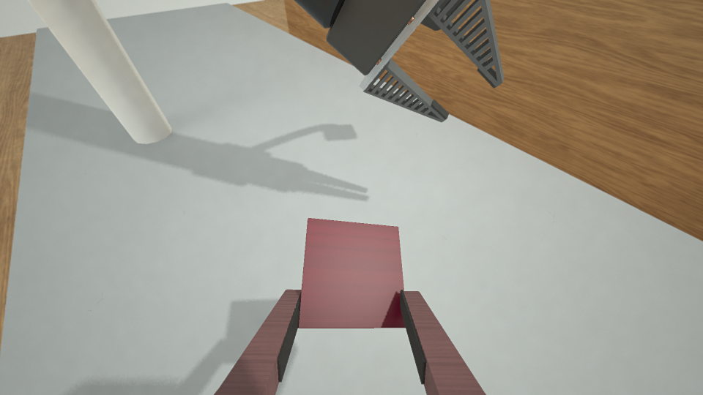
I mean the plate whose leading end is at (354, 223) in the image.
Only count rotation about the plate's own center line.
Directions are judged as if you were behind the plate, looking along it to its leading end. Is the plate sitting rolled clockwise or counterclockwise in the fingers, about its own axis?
clockwise
